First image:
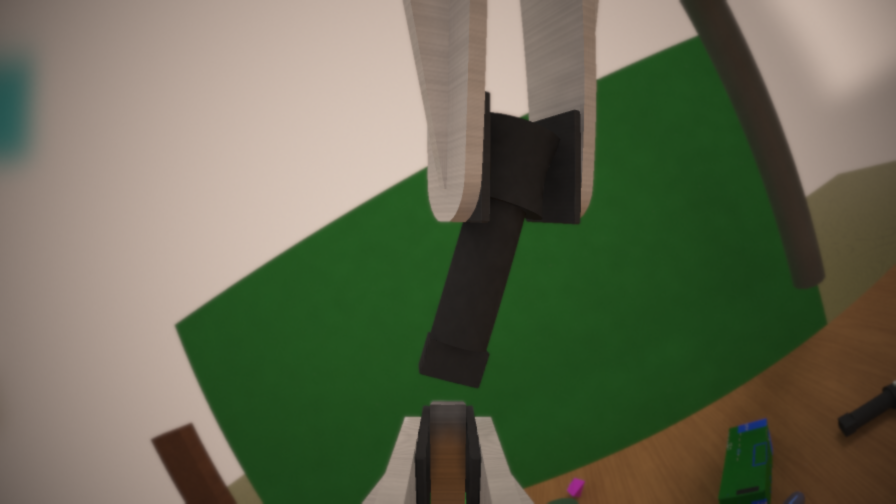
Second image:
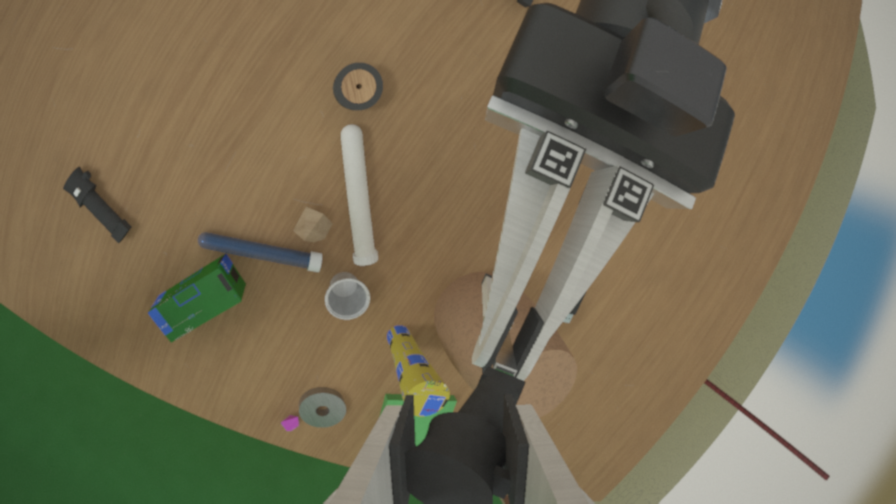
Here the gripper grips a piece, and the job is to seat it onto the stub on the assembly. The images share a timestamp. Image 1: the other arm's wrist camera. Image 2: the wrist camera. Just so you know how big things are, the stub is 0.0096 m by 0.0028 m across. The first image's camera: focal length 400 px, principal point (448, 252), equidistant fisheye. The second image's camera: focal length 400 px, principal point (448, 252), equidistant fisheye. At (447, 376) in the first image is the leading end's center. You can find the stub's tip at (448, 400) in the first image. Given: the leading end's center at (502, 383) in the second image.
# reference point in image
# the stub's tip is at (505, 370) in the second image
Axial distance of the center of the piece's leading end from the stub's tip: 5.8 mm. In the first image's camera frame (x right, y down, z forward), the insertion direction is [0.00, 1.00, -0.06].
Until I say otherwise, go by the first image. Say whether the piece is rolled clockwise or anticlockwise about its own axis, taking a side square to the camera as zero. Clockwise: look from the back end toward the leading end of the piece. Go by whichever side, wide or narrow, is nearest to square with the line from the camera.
Anticlockwise
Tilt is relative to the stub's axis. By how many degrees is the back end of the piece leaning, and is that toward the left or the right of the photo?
16°, toward the right.
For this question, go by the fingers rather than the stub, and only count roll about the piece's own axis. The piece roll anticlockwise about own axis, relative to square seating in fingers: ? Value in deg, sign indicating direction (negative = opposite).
-20
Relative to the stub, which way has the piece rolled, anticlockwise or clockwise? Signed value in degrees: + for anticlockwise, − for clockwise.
5
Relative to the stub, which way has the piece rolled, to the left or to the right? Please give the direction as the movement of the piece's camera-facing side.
Right
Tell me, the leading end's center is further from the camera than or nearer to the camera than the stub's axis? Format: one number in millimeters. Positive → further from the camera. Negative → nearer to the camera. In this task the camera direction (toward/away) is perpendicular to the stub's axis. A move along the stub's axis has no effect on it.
3.4
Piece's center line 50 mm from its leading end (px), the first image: (499, 200)
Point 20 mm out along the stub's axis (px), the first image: (448, 327)
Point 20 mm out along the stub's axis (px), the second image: (508, 394)
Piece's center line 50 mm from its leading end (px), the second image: (467, 444)
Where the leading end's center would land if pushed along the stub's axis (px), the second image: (501, 377)
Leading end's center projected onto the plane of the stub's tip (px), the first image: (447, 396)
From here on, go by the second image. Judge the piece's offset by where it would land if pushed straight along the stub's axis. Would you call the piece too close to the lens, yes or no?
No
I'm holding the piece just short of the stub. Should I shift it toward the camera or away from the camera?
I should shift it toward the camera.
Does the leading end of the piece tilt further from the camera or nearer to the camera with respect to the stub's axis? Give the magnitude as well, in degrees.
Further, 9 degrees
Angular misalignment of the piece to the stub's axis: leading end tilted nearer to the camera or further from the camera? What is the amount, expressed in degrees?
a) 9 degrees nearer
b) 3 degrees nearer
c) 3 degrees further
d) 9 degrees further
d
